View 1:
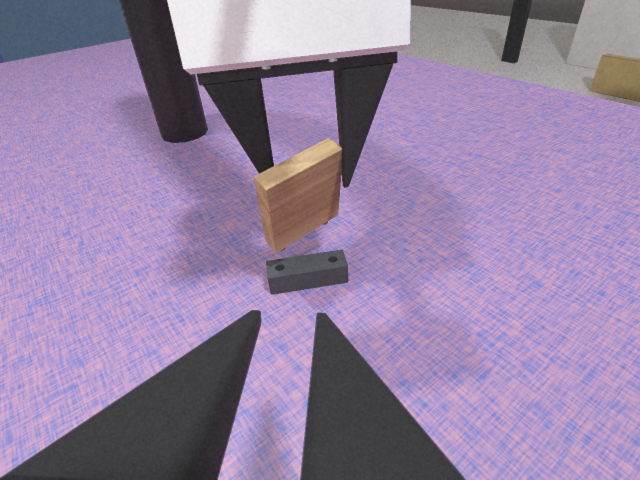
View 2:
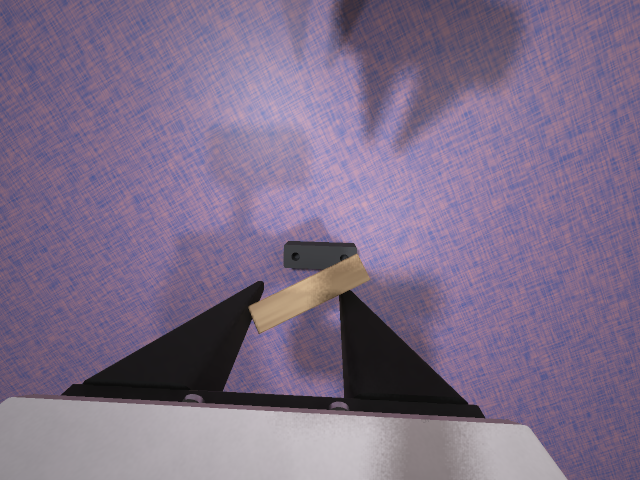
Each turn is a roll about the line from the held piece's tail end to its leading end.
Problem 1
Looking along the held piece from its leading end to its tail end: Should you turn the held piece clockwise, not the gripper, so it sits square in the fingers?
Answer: no
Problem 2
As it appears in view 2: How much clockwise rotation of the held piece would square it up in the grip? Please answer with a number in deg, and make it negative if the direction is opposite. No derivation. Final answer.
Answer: 28
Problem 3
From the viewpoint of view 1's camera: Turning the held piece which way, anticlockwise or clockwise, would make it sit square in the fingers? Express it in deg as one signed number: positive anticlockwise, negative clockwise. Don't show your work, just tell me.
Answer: -28
